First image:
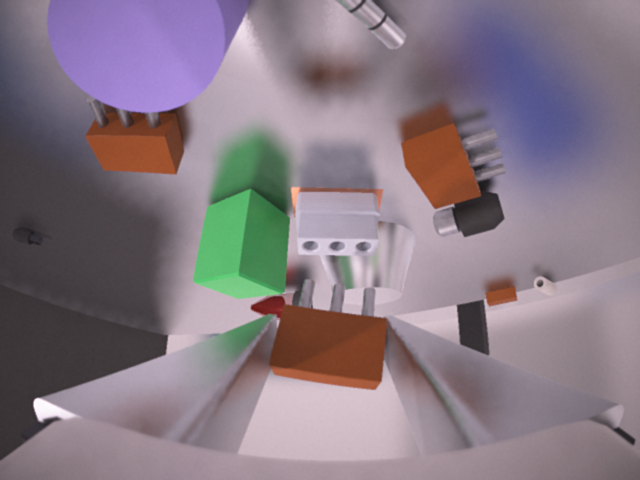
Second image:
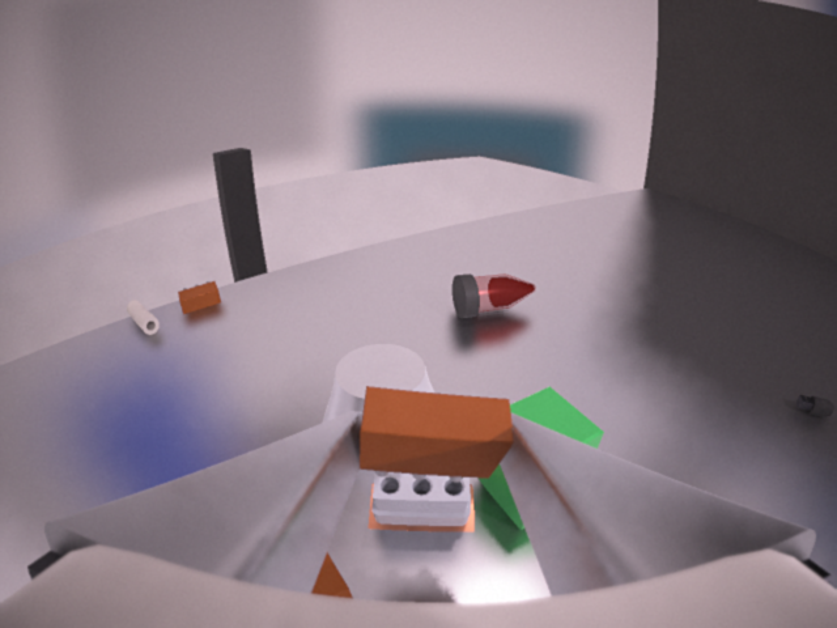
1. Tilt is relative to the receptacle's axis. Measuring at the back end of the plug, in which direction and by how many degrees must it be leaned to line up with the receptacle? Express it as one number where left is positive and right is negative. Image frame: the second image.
+8°
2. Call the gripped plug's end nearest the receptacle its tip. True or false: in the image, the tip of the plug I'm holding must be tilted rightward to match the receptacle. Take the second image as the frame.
True
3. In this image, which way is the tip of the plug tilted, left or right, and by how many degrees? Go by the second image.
Left, 8 degrees
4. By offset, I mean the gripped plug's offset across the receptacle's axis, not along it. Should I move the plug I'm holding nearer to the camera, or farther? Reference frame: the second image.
I should move it farther.
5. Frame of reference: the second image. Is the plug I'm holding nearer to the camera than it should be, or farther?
It's nearer than it should be.
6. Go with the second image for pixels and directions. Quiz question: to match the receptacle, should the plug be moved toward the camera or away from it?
Away from it
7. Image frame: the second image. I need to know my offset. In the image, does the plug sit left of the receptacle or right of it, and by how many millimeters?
Left of it, 1 mm
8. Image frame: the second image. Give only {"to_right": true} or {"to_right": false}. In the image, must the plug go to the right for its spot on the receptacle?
{"to_right": true}
